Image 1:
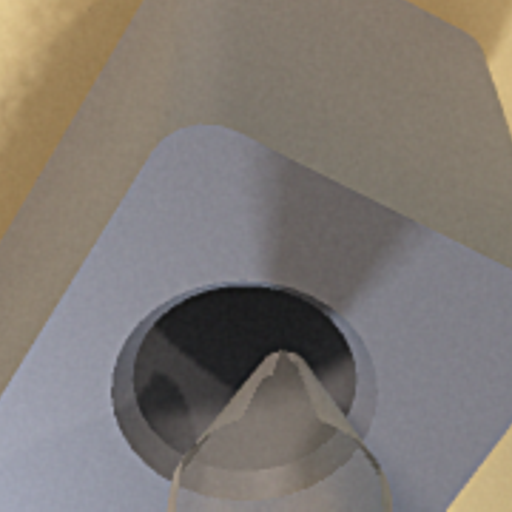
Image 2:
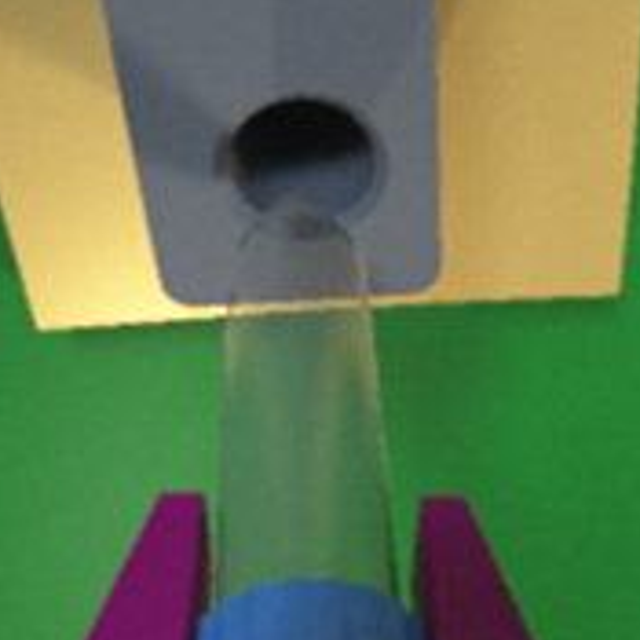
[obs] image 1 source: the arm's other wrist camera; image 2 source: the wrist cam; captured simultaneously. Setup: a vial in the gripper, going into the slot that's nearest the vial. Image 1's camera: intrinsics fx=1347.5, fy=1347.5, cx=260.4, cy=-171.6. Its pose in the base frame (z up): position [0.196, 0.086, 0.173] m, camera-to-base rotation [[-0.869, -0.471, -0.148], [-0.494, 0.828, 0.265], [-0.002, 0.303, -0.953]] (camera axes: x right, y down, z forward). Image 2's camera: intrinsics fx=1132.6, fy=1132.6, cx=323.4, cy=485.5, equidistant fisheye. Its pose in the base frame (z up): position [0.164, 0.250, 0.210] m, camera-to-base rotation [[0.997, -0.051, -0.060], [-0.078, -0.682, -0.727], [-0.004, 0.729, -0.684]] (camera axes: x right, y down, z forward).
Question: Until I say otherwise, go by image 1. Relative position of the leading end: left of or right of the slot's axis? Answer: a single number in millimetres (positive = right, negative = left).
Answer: +4
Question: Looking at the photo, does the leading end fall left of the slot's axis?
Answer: No
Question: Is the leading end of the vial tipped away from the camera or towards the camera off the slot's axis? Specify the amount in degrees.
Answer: 1 degree away
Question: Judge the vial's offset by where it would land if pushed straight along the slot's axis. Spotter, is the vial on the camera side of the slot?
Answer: Yes
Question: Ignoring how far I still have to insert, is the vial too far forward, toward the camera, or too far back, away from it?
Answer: It's too far forward.
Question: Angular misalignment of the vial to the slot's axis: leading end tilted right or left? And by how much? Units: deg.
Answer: 2 degrees right
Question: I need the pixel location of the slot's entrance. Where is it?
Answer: (244, 394)
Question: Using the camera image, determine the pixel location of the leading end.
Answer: (284, 372)
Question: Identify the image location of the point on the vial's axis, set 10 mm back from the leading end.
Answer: (282, 449)
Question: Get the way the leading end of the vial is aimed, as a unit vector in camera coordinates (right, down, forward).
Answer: [0.04, -0.28, 0.96]
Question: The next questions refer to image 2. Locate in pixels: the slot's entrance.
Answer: (301, 169)
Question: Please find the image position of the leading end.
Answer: (294, 205)
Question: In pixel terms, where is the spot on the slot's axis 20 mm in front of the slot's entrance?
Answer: (298, 247)
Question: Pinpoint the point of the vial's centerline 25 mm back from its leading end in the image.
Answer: (297, 309)
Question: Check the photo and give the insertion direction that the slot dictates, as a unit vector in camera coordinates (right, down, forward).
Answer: [0.00, -0.73, 0.68]
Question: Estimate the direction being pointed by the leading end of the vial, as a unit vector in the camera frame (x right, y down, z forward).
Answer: [-0.04, -0.73, 0.68]
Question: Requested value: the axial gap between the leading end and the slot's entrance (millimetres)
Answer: 2
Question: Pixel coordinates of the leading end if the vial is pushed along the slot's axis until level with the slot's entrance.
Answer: (295, 199)
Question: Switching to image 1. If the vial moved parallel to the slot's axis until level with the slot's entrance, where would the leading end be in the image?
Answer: (284, 360)
